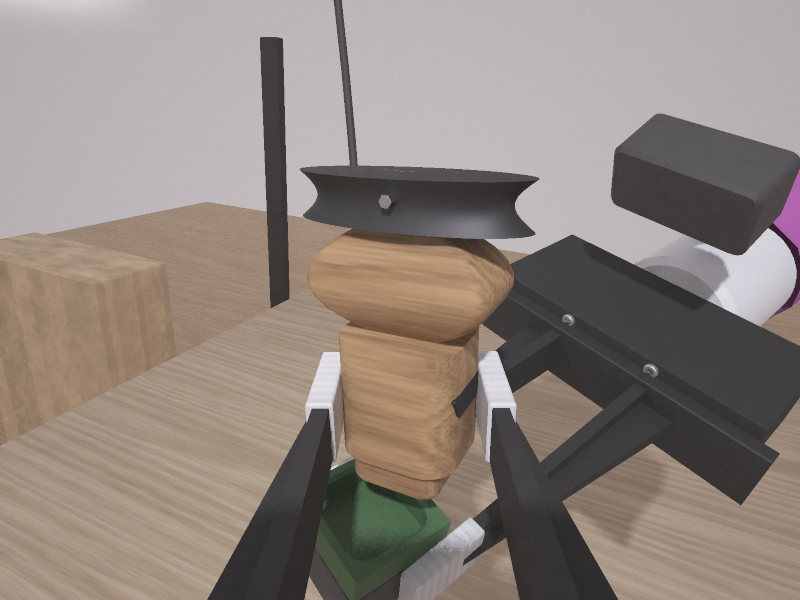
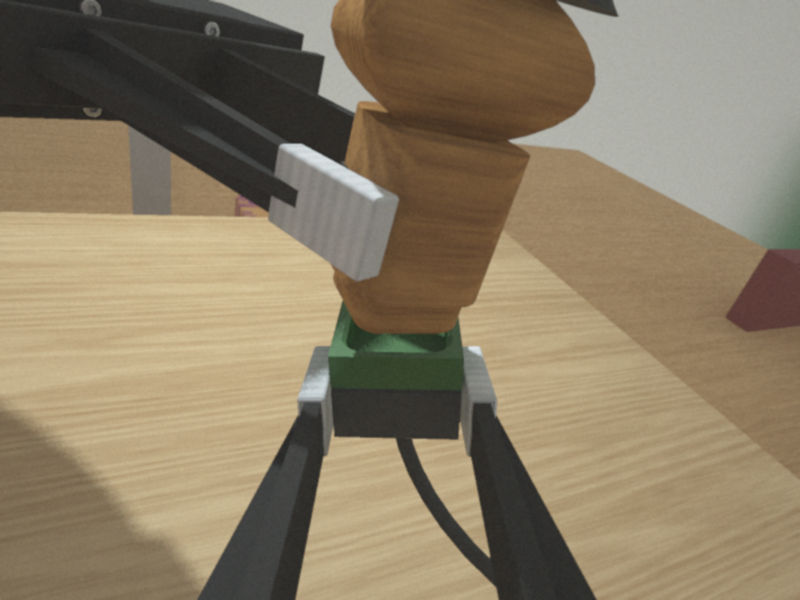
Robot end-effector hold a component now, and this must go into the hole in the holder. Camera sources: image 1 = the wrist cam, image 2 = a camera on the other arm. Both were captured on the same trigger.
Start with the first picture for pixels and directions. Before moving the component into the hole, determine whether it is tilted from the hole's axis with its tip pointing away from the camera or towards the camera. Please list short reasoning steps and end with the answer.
If it were straight, the component would be seen about 42° from end-on
It's seen about 52° from end-on
Its rear end leans 52 - 42 = 10° away from the camera, so its tip points towards the camera
Answer: Towards
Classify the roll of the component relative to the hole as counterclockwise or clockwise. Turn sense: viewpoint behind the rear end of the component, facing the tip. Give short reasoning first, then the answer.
Across its tip, its midline runs from [374, 452] to [449, 476]
Matched to the hole, that would run from [384, 444] to [439, 485]
So it's rolled about 24° counterclockwise
Answer: Counterclockwise
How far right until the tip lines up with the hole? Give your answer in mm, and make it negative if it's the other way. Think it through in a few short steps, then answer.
Tip at [410, 463], hole at [371, 505]
Gap along the axis ≈ 10.3 mm
Pushed straight in, it lands at [404, 490]
Its miss has a component of 28.7 px right
Scale that way ≈ 3.89 px/mm
Offset = 28.7 / 3.89 = 7.4 mm
Answer: -7.4
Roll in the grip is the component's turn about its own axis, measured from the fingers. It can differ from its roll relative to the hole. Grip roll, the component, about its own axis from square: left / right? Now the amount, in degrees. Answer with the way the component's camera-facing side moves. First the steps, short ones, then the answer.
Across its tip, its midline runs from [374, 452] to [449, 476]
Square in the fingers, that would run from [368, 463] to [452, 464]
So it's rolled about 26° left
Answer: Left, 26°
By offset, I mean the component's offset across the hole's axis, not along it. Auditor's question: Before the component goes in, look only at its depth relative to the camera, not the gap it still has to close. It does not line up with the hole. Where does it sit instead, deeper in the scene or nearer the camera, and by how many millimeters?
Deeper in the scene, 6.7 mm
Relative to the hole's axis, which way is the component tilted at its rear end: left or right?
Left
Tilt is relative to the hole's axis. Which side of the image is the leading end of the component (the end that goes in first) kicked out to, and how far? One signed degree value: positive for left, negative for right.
-11°
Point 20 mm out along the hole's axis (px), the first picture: [382, 450]
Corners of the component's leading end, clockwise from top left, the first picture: [392, 431], [464, 452], [432, 503], [352, 476]
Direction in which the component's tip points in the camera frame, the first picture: [0.01, 0.94, 0.35]
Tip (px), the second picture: [391, 304]
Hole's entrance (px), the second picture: [397, 322]
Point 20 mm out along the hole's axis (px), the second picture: [397, 243]
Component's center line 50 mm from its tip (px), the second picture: [466, 51]
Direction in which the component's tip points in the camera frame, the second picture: [-0.25, 0.85, 0.47]
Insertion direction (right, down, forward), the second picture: [0.00, 0.88, 0.48]
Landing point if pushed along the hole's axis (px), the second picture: [392, 345]
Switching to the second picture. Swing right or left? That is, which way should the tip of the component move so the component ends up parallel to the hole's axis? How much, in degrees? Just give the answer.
Right, 15°
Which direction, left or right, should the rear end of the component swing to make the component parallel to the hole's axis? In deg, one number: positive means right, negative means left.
-15
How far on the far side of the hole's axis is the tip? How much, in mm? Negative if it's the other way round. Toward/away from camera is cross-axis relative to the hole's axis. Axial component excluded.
-9.8
